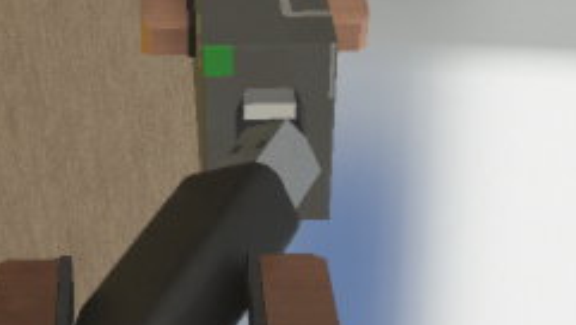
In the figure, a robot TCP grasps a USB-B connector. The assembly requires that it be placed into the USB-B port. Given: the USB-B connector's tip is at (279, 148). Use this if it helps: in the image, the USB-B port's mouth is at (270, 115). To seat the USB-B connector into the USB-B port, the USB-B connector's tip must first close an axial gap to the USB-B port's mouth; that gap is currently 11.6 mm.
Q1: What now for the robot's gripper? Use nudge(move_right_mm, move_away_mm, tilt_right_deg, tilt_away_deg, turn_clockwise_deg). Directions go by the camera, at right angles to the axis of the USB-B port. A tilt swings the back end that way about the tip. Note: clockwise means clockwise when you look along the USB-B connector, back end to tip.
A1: nudge(-0.5, 2.8, 26, 5, 27)

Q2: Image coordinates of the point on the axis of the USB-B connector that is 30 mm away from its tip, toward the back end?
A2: (172, 298)

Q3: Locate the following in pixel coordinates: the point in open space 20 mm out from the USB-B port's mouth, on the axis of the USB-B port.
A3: (284, 211)

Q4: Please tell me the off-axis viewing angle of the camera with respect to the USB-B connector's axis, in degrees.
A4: 38°

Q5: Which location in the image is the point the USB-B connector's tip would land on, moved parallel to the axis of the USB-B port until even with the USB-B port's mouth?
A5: (271, 95)
